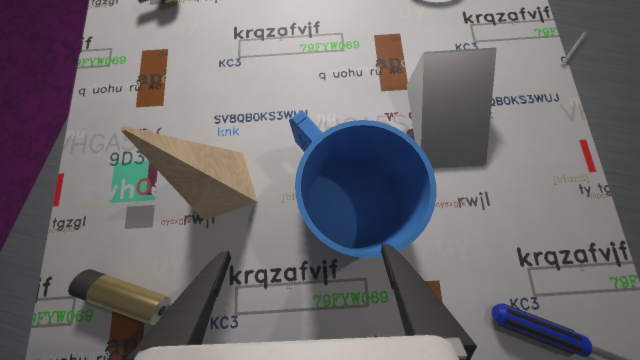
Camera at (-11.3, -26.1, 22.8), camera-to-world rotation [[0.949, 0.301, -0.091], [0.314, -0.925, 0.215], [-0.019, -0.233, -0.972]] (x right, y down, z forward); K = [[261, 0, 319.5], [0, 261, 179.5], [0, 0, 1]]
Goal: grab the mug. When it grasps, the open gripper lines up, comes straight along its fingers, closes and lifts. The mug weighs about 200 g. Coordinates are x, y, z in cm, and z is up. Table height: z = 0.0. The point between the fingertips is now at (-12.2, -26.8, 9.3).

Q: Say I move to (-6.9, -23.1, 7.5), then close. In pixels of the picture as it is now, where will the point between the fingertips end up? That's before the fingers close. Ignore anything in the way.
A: (414, 215)

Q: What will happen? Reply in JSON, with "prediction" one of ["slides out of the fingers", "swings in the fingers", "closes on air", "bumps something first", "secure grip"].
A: {"prediction": "slides out of the fingers"}

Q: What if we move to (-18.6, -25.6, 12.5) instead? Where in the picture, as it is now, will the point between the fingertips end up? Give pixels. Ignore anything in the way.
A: (162, 173)

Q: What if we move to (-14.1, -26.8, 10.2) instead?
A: (265, 238)

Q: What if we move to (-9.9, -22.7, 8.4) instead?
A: (368, 190)

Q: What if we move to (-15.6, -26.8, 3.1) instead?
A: (267, 232)

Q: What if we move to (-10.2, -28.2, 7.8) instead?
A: (333, 287)

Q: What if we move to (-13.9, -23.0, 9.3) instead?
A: (298, 170)
